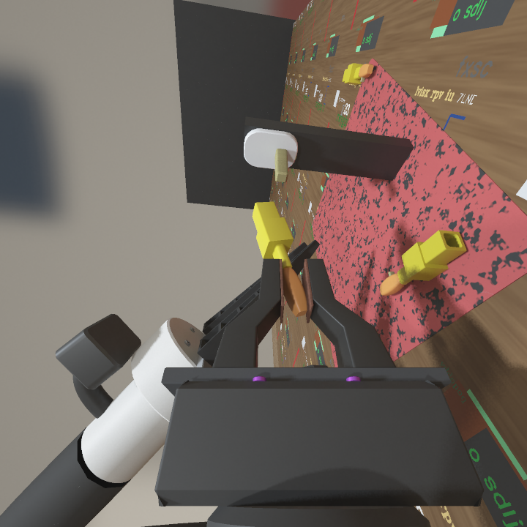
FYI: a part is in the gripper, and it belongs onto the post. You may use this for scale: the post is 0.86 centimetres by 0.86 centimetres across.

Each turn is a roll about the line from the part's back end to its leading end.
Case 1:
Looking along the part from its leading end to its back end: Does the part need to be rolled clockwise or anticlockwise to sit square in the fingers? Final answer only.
Clockwise

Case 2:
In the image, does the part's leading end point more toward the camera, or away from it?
Away

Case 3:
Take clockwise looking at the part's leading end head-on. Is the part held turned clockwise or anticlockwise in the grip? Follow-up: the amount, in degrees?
12° anticlockwise
